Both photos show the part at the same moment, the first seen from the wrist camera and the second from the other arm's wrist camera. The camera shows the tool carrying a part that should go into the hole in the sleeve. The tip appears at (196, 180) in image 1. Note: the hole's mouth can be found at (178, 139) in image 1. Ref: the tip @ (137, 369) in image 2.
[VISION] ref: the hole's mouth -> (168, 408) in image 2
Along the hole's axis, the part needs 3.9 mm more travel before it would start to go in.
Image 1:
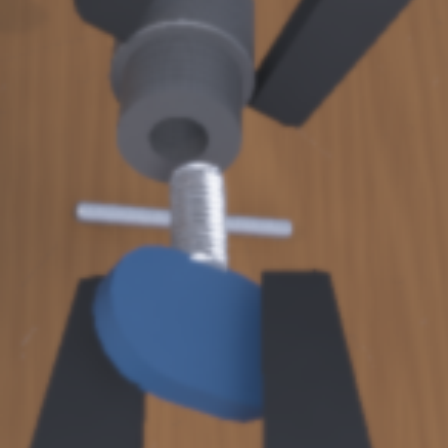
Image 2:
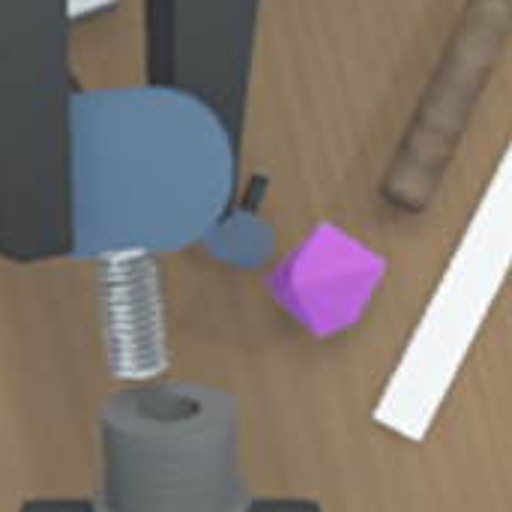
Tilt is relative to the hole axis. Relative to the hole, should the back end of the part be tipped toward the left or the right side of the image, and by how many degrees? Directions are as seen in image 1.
Toward the left side, 3 degrees
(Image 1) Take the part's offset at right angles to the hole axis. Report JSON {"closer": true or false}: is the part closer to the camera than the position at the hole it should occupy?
{"closer": false}
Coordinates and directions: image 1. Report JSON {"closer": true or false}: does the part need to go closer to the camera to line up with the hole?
{"closer": true}
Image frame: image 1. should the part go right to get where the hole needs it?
no
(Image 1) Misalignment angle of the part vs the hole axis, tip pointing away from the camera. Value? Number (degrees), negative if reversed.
-4
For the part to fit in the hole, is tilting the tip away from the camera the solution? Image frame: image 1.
Yes
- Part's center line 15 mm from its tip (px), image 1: (199, 293)
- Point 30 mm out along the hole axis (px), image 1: (167, 360)
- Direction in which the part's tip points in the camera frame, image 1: [-0.04, -0.74, 0.67]
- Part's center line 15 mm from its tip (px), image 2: (121, 222)
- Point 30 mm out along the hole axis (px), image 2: (161, 109)
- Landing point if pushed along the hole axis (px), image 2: (139, 405)
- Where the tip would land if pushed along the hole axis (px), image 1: (197, 155)
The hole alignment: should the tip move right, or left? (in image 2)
Right
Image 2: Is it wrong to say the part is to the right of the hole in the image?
Yes
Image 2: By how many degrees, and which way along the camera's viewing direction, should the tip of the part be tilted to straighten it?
3° away from the camera
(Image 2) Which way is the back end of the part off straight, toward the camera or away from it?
Away from the camera, by 3°.
